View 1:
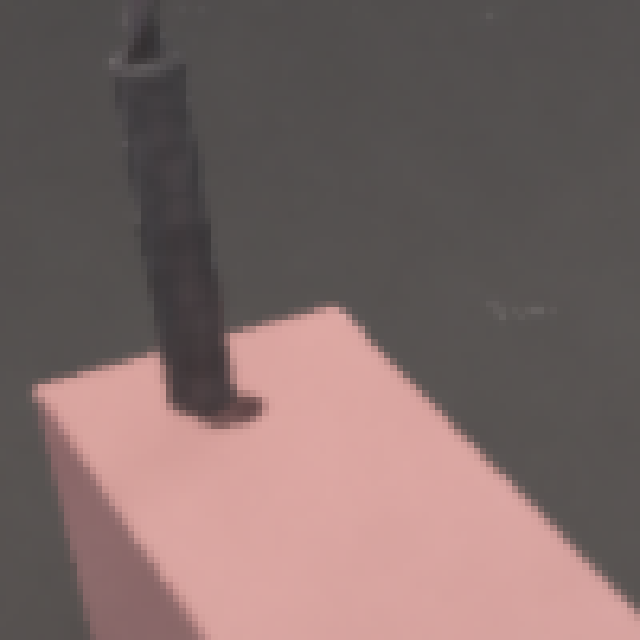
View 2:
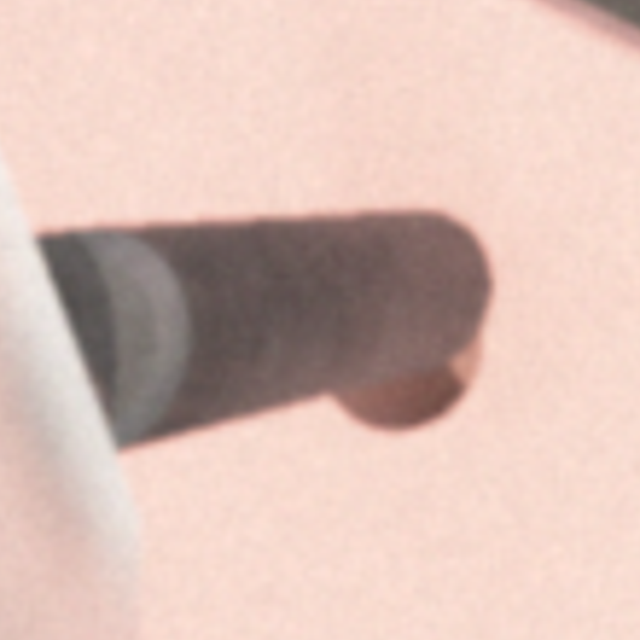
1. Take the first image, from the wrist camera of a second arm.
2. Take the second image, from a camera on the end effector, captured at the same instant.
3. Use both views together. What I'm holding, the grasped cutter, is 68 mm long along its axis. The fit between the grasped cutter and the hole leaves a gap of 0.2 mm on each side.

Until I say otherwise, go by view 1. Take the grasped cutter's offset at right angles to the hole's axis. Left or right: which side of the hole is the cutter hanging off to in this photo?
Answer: left

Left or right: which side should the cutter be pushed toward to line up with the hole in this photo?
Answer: right

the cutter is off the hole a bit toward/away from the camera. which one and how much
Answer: toward, 0.6 mm

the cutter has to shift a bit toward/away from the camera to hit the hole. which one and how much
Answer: away, 0.6 mm
